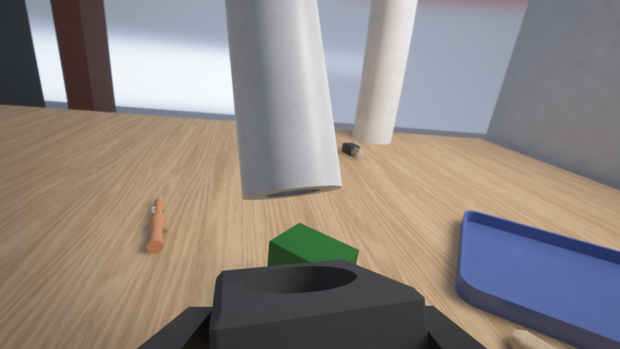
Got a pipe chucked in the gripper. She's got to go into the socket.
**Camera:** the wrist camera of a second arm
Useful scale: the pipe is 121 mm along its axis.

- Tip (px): x=292, y=193
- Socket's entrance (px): x=299, y=277
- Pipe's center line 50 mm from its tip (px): x=275, y=41
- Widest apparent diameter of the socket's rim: 115 px
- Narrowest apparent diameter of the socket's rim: 26 px
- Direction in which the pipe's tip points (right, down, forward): [0.12, 0.98, -0.14]
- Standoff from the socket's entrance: 24.0 mm
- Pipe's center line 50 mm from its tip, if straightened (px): x=287, y=38
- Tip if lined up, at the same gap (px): x=296, y=192
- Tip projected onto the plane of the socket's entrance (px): x=295, y=275
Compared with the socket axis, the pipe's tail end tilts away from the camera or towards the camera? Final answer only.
Away
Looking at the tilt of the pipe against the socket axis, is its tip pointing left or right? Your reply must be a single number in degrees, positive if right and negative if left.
4
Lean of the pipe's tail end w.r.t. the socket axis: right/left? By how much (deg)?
Left, 4 deg
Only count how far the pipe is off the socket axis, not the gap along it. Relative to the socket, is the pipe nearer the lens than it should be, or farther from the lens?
Farther
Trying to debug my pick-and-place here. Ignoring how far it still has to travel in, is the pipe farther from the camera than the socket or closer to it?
Farther
